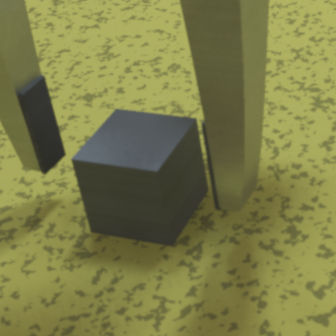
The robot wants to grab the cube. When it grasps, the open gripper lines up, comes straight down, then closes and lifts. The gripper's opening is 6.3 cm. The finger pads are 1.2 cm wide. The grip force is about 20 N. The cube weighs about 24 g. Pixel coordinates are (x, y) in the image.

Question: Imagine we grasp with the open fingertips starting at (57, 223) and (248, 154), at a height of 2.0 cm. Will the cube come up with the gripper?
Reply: No.
